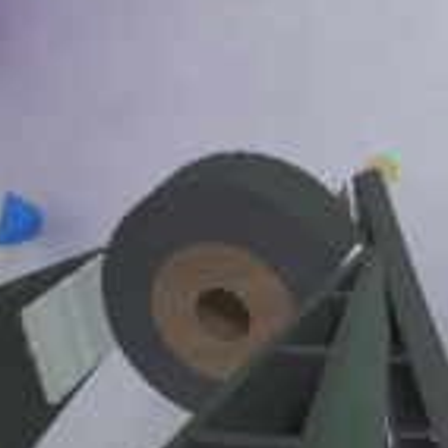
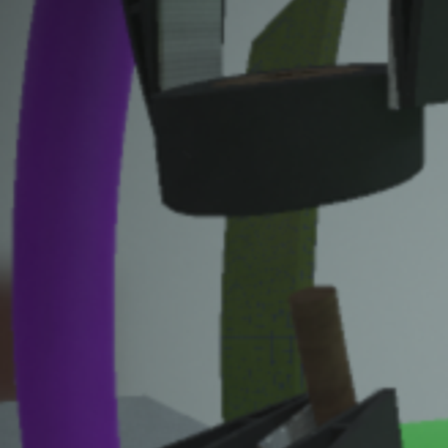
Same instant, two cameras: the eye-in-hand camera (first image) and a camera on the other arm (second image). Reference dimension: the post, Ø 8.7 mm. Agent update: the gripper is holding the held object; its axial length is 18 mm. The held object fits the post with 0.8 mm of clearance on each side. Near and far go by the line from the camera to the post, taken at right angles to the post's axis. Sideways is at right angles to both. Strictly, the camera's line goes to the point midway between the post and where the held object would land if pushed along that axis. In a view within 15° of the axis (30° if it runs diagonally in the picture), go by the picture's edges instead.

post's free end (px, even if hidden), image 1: (306, 254)
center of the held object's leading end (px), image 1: (251, 270)
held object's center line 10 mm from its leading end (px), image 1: (235, 294)
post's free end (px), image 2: (312, 293)
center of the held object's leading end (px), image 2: (292, 177)
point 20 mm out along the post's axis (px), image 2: (296, 176)
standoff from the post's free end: 19.4 mm
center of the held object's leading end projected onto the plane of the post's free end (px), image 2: (306, 285)
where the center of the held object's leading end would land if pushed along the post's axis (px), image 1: (286, 235)
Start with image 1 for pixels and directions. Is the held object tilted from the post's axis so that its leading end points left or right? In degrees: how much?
left, 5°
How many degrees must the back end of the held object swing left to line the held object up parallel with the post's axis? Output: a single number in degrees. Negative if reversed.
5
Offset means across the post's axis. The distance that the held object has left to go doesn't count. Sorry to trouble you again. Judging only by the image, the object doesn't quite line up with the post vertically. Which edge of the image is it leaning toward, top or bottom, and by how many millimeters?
Top, 4.2 mm
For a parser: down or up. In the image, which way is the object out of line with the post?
up
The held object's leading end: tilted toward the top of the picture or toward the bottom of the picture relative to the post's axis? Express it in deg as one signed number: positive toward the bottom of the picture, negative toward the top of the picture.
-3
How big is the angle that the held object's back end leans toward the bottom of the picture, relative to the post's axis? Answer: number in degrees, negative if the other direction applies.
3
